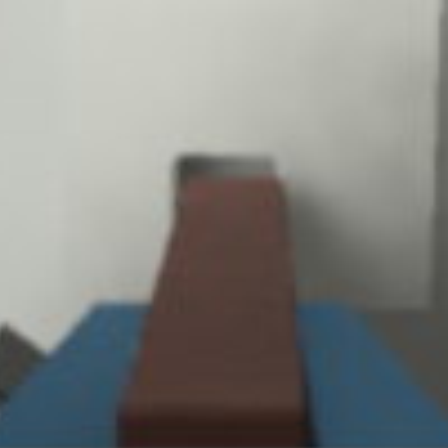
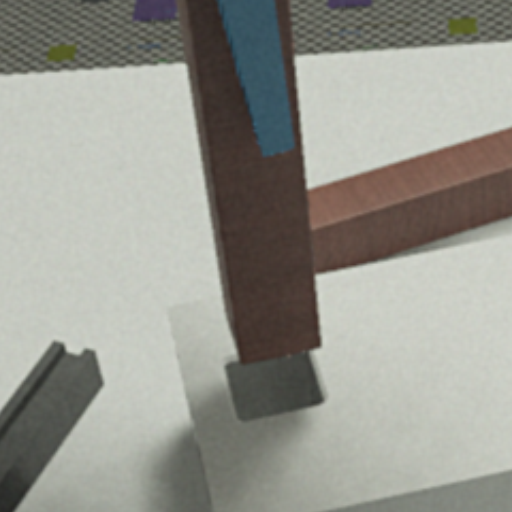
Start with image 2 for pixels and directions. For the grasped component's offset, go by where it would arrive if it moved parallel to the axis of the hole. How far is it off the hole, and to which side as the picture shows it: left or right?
1.2 mm to the right

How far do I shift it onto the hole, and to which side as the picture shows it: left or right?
1.2 mm to the left

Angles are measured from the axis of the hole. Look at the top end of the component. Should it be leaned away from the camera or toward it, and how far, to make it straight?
Toward the camera, 2 degrees

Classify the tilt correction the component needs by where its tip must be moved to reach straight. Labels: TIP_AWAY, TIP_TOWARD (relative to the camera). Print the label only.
TIP_AWAY

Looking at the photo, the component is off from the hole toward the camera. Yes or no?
Yes

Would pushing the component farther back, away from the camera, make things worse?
No
